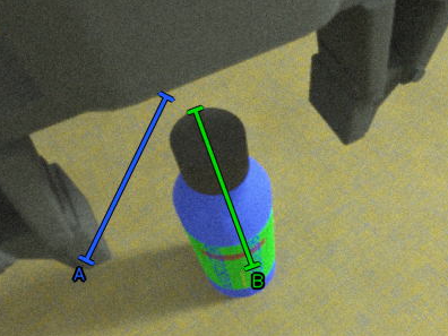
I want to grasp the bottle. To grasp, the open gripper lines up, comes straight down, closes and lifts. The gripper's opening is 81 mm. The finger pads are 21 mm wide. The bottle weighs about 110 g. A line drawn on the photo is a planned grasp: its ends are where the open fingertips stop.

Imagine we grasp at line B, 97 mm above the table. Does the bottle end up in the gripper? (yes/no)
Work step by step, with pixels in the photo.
Open fingertips: [195, 110] and [252, 266]
Way in: clear.
The fingers overlap it by 21 mm from their tips.
Width at the pads: 29 mm
Once gripped, the pads press on it about 15° from head-on.
Weight: about 110 g
Center of mass: [230, 225], 1 mm horizontally from the middle of where it's gripped
The pads can hold that.
Answer: yes
